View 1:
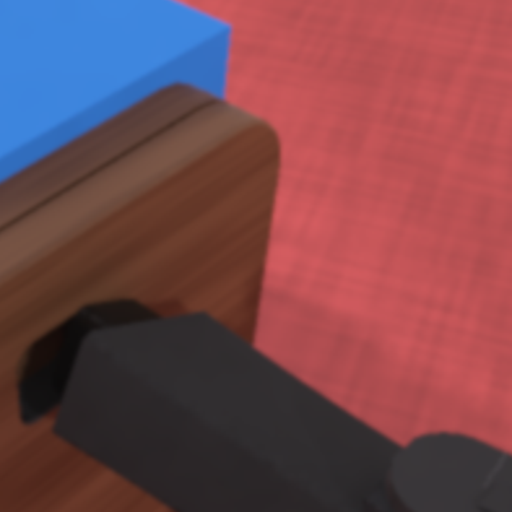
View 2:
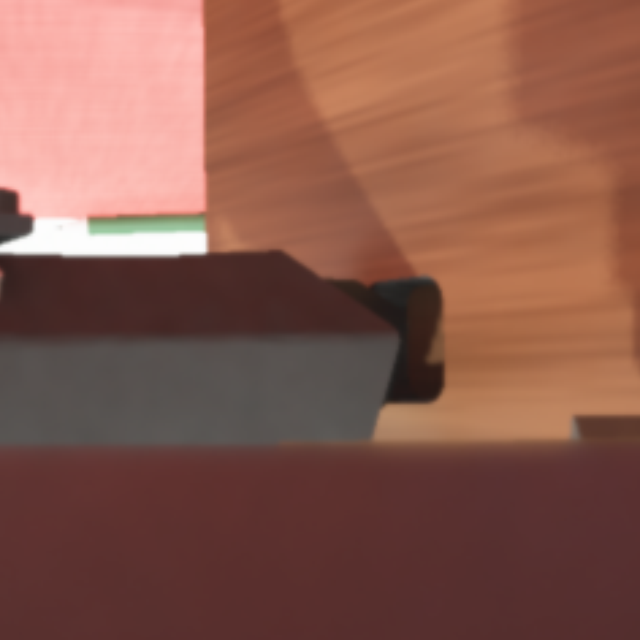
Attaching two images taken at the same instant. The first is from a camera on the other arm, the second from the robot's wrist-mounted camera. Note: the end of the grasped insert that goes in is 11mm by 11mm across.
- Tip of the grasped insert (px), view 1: [92, 343]
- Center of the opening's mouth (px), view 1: [59, 366]
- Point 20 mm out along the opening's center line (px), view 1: [197, 464]
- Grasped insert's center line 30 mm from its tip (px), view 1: [309, 490]
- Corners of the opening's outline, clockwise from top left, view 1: [17, 355], [95, 300], [96, 376], [23, 430]
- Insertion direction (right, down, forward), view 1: [-0.71, -0.53, 0.47]
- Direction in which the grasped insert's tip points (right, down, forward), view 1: [-0.71, -0.53, 0.47]
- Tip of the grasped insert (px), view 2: [369, 344]
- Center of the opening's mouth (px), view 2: [402, 341]
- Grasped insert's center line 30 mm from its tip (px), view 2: [97, 347]
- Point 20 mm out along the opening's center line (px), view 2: [226, 342]
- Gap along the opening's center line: 0.2 mm
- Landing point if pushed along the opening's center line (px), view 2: [370, 344]
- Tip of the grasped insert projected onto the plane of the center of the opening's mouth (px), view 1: [91, 342]

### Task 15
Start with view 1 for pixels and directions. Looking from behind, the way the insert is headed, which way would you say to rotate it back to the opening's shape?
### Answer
Counterclockwise.

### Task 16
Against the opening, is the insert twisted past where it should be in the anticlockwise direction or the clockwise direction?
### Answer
clockwise

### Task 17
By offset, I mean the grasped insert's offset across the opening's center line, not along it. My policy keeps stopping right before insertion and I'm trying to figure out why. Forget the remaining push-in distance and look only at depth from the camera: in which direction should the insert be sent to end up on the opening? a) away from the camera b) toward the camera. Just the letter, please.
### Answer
b

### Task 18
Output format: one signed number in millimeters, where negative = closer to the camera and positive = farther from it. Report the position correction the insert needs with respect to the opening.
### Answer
-2.8

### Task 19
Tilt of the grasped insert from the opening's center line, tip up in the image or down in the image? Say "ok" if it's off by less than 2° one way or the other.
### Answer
ok

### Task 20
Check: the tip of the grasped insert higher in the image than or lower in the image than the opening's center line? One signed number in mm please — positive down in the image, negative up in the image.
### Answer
-4.2

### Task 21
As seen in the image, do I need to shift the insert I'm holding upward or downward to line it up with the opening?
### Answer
downward
